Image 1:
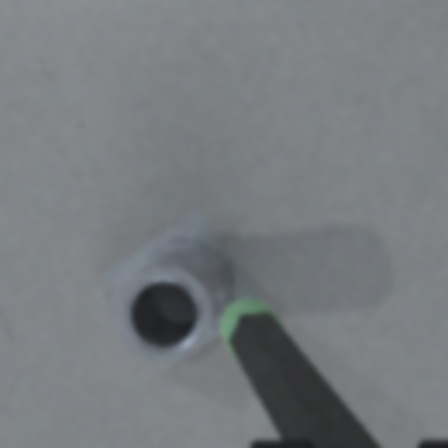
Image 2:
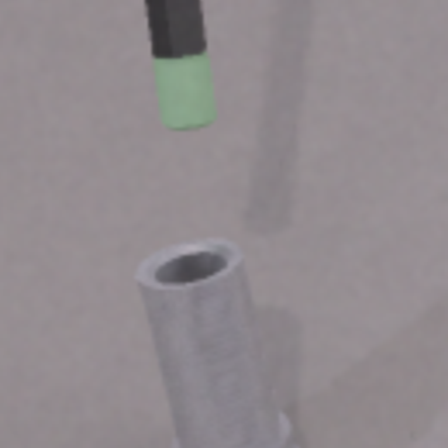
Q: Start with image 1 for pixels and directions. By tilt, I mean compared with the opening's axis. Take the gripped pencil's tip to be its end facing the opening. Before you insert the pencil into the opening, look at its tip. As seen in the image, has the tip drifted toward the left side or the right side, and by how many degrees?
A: The left side, 9 degrees
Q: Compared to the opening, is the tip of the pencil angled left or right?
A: Left.
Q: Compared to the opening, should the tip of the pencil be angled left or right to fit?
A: Right.
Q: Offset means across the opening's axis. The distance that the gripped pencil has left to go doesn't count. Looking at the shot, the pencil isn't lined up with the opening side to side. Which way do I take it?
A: Left
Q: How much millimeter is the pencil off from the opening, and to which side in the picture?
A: 18.5 mm to the right
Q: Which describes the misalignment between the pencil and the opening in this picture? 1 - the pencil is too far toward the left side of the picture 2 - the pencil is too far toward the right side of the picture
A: 2
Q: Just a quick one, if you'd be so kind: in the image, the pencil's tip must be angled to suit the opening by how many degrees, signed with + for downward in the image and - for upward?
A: +2°
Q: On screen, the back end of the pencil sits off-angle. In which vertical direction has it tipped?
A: Down
